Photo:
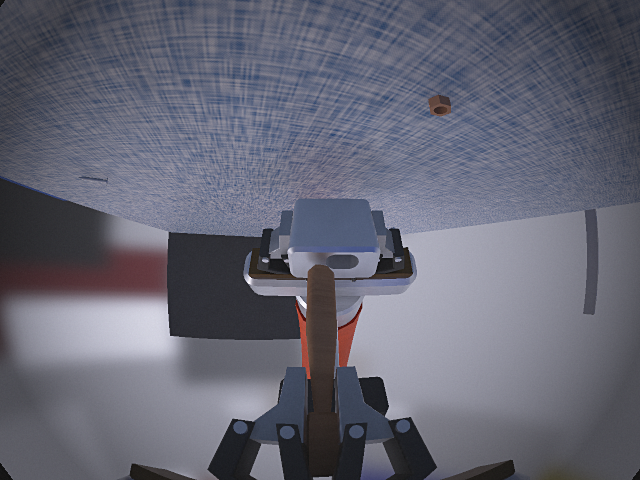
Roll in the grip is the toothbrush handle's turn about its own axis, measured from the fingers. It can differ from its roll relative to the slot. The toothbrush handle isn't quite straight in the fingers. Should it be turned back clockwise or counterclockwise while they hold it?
It should be turned back counterclockwise, 16 degrees.

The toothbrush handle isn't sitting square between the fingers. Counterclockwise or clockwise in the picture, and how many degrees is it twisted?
Clockwise, 16°

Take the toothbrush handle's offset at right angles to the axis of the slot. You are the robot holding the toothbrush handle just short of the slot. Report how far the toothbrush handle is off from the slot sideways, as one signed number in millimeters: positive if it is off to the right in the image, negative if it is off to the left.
-11 mm

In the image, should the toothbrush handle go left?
No

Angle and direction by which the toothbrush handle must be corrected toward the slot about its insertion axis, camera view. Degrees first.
16° counterclockwise

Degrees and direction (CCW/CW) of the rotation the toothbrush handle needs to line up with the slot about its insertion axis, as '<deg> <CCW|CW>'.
16 CCW

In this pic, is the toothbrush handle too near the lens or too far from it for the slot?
Too far
